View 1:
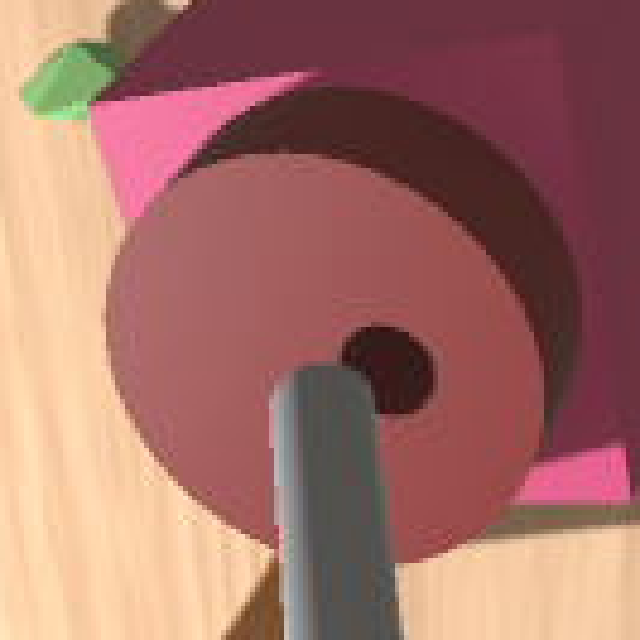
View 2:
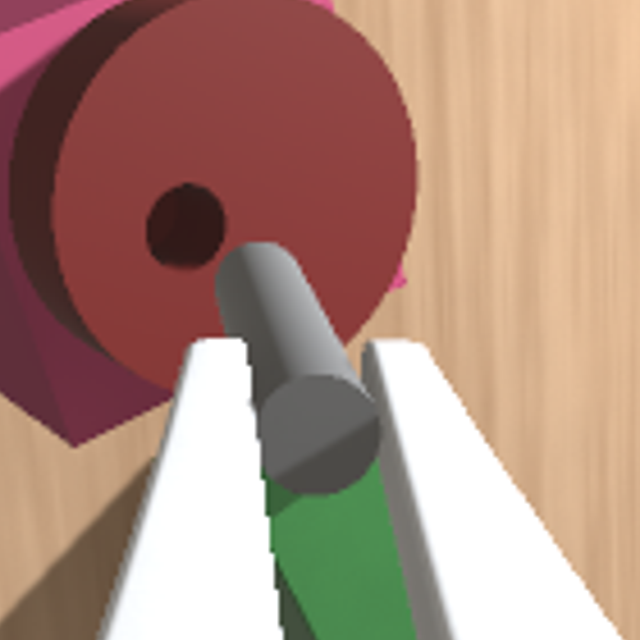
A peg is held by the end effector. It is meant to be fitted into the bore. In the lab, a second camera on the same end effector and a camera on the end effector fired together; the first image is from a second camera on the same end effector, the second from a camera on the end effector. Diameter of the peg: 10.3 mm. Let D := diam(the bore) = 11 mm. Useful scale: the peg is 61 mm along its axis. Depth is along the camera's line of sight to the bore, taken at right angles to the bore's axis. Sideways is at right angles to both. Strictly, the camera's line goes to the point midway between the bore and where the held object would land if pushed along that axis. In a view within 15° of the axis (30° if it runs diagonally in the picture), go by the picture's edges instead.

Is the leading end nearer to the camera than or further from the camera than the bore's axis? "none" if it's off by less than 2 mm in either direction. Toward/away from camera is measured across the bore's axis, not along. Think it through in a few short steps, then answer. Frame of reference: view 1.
View 1: leading end at (321, 405), bore at (386, 371)
View 2: leading end at (258, 285), bore at (186, 228)
Let g be the gap along the axis, d the offset away from view 1's camera, and s the offset to the right in view 1
s ≈ -3.8 mm
In view 1 it looks 6.2 mm out along the axis: 0.6 g + 0.8 d + 0.01 s = 6.2
In view 2 it looks 3.2 mm across the axis (down is positive): -1.0 d - 0.01 s = 3.2
Solving: g = 14.6 mm, d = -3.2 mm
Final answer: Nearer
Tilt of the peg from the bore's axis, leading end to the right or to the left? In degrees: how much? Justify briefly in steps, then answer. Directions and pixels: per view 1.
Leading end at (321, 405)
30 mm back along its center line: (341, 609)
If it were straight, that would be at (203, 586)
The difference has a component of 127.4 px to the right
At about 11.24 px/mm, that's 127.4 / 11.24 = 11.3 mm
Its back end leans asin(11.3 / 30) = 22° that way, so its leading end points to the left
Final answer: Left, 22 degrees
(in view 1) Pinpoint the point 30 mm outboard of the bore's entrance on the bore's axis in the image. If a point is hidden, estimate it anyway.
(284, 535)
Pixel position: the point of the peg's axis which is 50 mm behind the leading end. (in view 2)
(303, 399)
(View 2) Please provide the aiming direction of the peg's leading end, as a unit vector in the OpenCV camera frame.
[-0.01, -0.25, 0.97]
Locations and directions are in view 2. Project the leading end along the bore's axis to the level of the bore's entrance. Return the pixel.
(202, 262)
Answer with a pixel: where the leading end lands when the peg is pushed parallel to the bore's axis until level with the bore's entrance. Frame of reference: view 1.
(370, 330)
